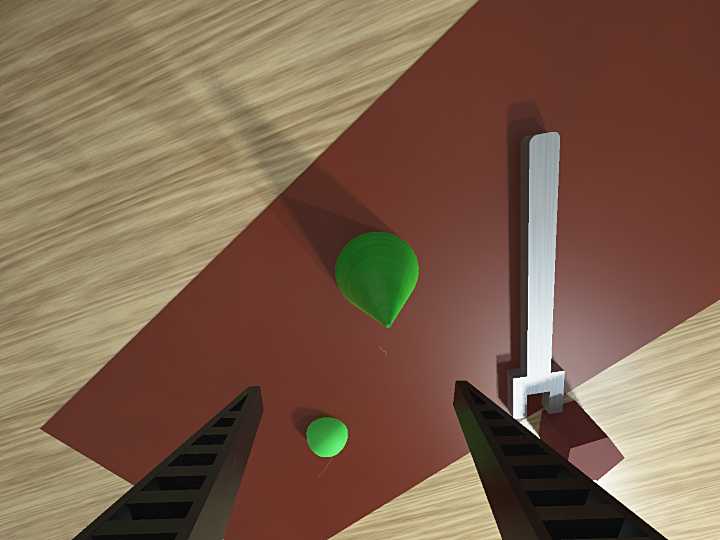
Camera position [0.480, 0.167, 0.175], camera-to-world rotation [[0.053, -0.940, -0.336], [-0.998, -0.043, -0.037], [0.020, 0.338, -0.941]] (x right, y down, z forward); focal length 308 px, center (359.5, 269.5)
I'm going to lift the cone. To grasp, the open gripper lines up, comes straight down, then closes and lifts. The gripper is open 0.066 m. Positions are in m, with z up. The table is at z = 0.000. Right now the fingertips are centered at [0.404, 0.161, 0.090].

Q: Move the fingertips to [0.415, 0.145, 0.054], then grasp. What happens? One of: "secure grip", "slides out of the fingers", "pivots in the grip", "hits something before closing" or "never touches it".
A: secure grip

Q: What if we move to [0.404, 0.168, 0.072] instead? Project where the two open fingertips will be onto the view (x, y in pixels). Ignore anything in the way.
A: [256, 364] and [422, 360]

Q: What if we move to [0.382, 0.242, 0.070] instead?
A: [81, 400] and [240, 396]
